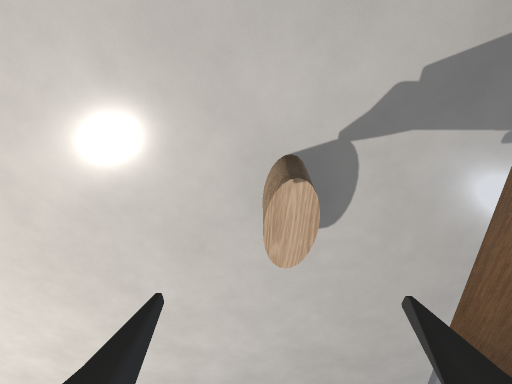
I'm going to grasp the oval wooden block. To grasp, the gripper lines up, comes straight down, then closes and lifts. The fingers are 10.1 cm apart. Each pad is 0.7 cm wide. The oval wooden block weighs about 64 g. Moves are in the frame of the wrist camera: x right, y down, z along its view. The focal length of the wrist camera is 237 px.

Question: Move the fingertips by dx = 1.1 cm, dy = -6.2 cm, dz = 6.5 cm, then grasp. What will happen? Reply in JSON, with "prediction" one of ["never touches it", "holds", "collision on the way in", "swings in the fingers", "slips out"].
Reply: {"prediction": "slips out"}
